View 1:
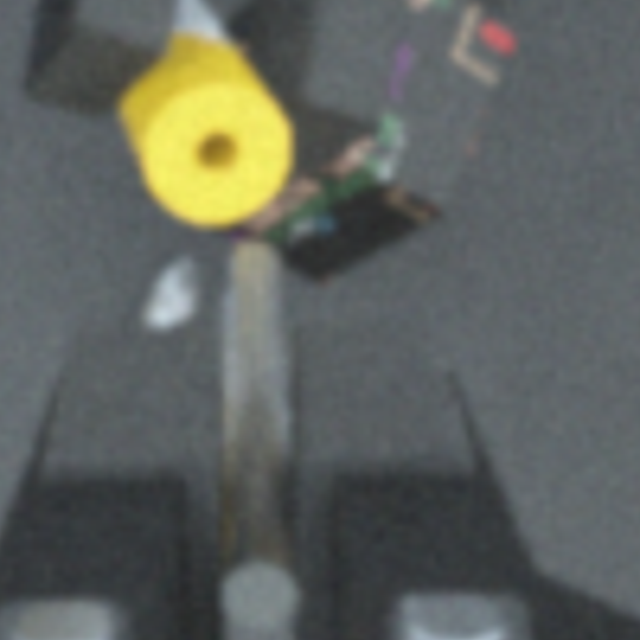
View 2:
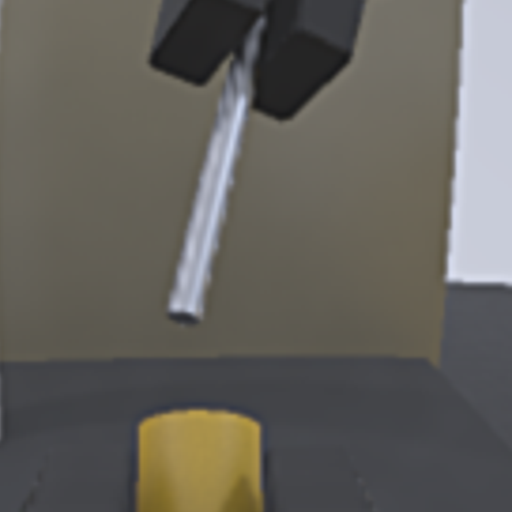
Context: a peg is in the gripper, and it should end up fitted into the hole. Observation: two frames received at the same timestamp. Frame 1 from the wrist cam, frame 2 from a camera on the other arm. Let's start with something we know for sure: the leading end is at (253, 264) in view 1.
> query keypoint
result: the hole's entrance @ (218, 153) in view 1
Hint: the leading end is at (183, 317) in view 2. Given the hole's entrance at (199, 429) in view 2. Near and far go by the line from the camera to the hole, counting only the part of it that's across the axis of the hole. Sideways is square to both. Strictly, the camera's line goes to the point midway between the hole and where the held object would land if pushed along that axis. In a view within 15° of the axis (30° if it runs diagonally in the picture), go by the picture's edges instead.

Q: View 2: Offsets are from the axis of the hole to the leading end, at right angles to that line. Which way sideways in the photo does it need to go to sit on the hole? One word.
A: right

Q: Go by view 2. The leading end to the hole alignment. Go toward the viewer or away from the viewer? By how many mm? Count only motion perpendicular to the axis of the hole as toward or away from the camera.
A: toward, 5 mm

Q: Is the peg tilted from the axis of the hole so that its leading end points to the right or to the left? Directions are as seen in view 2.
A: left

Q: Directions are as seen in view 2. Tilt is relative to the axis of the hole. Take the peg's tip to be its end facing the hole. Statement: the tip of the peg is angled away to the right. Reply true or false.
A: false
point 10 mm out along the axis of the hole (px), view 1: (235, 185)
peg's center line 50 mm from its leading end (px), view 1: (257, 490)
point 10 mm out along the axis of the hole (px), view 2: (200, 358)
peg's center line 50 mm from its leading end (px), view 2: (249, 48)
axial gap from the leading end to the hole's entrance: 18 mm
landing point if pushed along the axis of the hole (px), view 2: (182, 440)
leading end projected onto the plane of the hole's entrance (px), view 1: (221, 200)

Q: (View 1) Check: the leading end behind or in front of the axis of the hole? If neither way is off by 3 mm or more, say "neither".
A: behind
